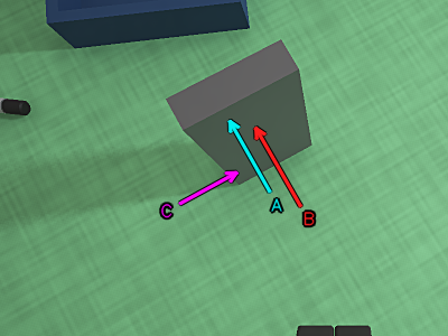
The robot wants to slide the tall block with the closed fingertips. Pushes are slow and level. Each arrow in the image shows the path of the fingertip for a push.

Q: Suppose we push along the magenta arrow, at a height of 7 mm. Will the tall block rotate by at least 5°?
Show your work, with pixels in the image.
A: The push goes from [180, 203] to [236, 172].
In the image, it goes mostly right.
The center of mass is at [255, 127]. Projected to the push's height, it's at [268, 152].
The push's line passes through the center of mass.
Pushing right, through the center of mass, slides it with almost no turn.
Answer: No.
